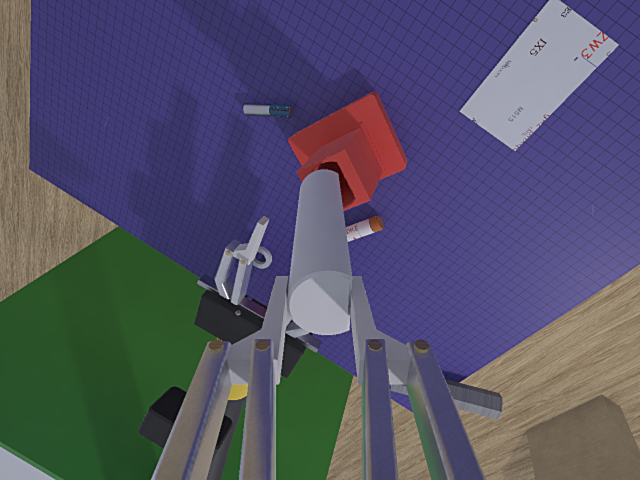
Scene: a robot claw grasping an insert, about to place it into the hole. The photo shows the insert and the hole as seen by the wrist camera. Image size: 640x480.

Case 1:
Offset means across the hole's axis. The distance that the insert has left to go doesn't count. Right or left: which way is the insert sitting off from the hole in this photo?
left
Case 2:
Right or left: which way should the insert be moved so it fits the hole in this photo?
right
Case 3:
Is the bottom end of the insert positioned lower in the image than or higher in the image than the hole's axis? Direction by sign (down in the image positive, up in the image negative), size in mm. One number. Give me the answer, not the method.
-0.4
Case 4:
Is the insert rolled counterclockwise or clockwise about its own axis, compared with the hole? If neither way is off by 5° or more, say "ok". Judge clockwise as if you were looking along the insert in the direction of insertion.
Clockwise
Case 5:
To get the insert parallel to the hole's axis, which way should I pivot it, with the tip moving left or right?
Right
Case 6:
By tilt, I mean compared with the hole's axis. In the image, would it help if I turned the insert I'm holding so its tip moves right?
Yes
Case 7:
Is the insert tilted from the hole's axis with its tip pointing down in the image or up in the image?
Down
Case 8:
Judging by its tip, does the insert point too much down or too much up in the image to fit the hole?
down
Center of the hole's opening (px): [332, 186]
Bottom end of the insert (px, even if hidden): [323, 192]
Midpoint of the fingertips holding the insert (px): [318, 287]
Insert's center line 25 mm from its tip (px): [324, 207]
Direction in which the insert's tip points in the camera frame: [0.00, -0.50, 0.87]
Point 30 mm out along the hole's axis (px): [321, 203]
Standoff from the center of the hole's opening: 12.9 mm
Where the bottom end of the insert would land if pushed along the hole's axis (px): [328, 185]
